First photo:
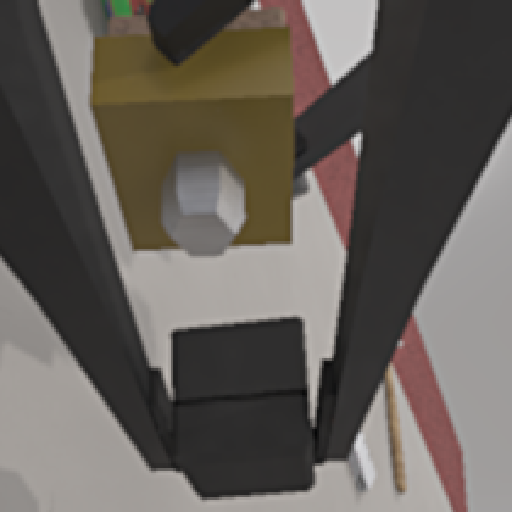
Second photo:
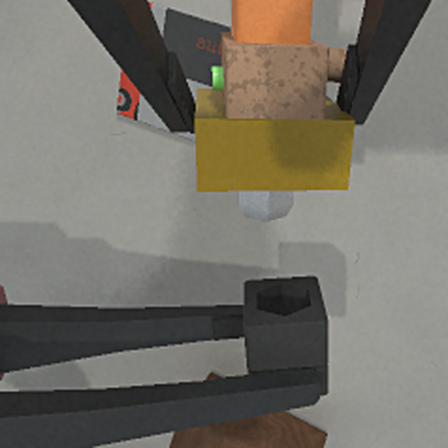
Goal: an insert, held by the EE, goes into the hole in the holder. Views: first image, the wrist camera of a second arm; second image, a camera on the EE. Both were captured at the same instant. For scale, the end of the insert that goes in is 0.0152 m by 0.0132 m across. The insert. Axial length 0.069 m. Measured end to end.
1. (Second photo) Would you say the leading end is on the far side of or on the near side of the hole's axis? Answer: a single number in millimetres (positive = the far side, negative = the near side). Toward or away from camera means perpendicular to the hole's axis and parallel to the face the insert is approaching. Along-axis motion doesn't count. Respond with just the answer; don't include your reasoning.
5.9
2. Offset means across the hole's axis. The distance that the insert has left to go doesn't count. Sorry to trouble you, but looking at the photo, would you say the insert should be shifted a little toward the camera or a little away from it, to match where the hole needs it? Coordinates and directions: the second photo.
toward
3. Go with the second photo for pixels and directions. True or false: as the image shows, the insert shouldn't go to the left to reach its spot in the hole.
True
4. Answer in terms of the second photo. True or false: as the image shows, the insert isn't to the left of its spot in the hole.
False
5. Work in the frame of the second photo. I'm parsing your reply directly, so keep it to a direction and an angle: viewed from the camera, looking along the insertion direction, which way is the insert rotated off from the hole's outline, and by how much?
counterclockwise 4°
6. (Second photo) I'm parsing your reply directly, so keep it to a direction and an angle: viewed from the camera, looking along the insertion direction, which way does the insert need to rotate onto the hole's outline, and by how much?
clockwise 4°
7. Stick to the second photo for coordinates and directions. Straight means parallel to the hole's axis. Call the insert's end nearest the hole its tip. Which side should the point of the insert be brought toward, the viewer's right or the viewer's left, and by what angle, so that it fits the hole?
The viewer's right, 5°
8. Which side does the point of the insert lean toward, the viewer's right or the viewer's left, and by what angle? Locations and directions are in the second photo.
The viewer's left, 5°
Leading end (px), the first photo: (203, 236)
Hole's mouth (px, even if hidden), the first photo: (243, 353)
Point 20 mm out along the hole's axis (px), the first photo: (238, 255)
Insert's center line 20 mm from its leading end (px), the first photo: (202, 149)
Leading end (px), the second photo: (264, 212)
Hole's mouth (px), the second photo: (283, 299)
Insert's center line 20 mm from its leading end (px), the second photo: (266, 133)
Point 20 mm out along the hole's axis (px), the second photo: (279, 228)
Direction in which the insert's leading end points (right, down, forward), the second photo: [-0.04, 0.91, 0.41]
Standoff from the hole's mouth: 22.1 mm
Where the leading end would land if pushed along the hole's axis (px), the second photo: (268, 287)
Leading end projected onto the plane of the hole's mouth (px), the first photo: (207, 346)
